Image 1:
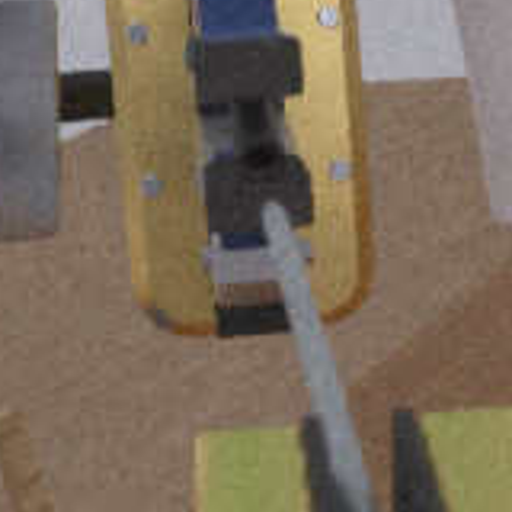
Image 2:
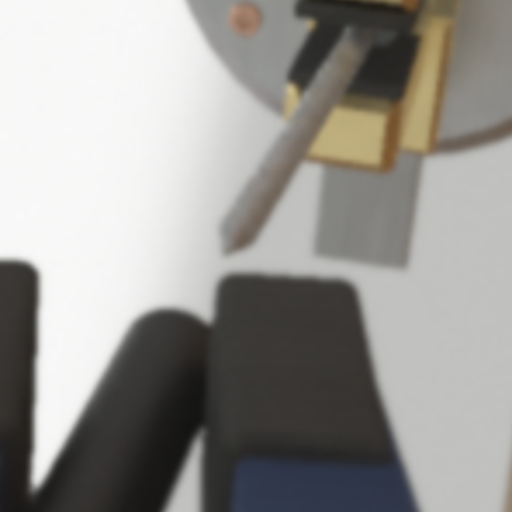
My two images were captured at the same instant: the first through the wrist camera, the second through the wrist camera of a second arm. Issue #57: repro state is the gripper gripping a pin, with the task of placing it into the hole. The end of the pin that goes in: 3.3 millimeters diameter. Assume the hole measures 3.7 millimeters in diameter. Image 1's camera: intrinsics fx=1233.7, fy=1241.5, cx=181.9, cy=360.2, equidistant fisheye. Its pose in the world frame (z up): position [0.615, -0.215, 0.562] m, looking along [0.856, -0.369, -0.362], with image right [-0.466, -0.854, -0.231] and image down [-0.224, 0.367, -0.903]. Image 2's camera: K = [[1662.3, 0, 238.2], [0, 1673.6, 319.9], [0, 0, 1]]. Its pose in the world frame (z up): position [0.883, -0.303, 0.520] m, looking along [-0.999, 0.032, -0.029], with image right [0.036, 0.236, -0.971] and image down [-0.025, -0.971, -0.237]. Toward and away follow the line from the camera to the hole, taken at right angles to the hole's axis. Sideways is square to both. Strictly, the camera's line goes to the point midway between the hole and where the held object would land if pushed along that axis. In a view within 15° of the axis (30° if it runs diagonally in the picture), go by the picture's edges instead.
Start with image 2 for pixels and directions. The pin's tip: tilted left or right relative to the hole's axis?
Left

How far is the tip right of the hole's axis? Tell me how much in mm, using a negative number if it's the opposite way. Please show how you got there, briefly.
Tip at [224, 254], hole at [173, 353]
Gap along the axis ≈ 17.1 mm
Pushed straight in, it lands at [174, 356]
Its miss has a component of 1.5 px right
Scale that way ≈ 14.75 px/mm
Offset = 1.5 / 14.75 = 0.1 mm
So: +0.1

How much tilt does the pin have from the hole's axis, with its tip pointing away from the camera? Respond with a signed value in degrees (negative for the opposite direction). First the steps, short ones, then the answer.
Tip at [224, 254]
50 mm back along its center line: [331, 82]
If it were straight, that would be at [320, 58]
The difference has a component of 16.5 px farther from the camera
At about 9.25 px/mm, that's 16.5 / 9.25 = 1.8 mm
Its tail end leans asin(1.8 / 50) = 2° that way, so its tip points closer to the camera
So: -2
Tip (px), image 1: [270, 202]
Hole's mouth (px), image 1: [261, 160]
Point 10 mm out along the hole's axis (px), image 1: [265, 183]
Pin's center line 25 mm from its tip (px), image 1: [294, 283]
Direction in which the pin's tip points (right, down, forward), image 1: [-0.05, -0.49, 0.87]
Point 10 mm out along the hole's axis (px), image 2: [204, 291]
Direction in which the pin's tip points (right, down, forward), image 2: [-0.21, 0.39, -0.90]
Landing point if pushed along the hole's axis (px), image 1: [262, 160]
